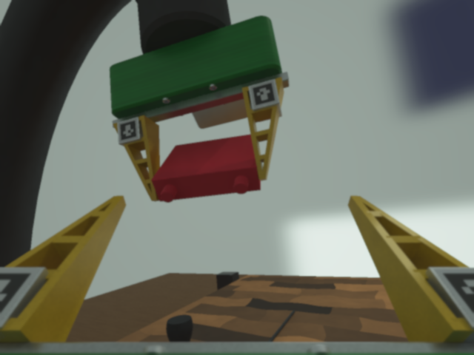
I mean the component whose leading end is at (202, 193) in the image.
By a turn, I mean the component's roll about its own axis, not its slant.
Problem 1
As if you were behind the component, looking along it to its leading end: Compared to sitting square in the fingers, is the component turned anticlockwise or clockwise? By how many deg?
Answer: anticlockwise, 5°
